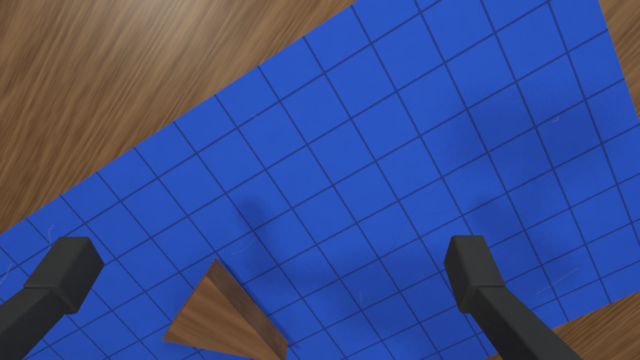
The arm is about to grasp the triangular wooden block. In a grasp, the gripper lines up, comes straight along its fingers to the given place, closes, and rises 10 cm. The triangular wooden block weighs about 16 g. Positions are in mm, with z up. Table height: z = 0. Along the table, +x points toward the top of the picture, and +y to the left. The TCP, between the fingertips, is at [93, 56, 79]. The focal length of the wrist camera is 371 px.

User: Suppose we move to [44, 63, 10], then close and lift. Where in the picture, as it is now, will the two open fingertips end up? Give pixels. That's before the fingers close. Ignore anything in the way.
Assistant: [179, 267] and [380, 267]

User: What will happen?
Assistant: A finger catches its edge, and pushes it aside.

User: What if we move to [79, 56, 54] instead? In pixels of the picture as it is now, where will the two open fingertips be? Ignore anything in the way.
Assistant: [144, 249] and [421, 248]

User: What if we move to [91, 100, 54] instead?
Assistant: [17, 219] and [301, 218]
